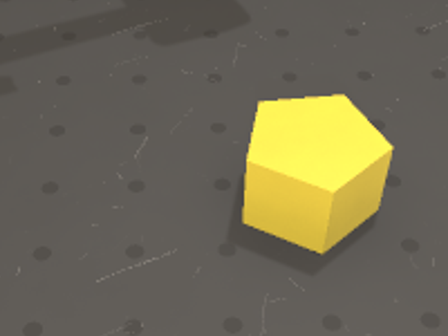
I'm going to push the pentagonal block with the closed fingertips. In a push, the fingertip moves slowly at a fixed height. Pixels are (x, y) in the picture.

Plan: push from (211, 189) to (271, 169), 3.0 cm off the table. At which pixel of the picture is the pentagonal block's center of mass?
(310, 170)

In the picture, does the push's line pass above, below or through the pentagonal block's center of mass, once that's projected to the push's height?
Through it

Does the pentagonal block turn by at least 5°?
No
